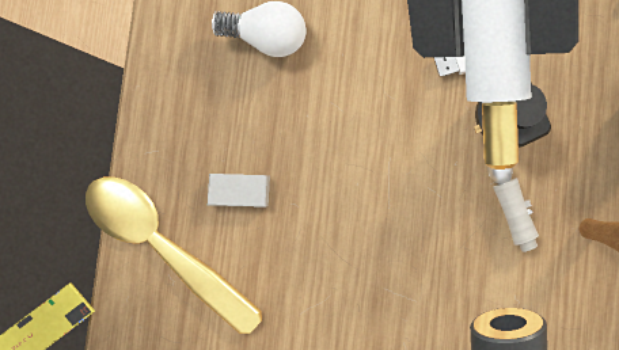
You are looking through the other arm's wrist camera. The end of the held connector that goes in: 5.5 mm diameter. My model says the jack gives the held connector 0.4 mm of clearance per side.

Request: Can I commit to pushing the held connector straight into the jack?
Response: Yes. It's lined up and straight, so slide it straight in.
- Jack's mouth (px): (508, 322)
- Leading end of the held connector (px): (501, 166)
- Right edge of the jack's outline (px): (526, 322)
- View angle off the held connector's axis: 78 deg
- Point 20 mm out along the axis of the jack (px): (503, 206)
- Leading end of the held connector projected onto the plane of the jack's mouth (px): (508, 322)
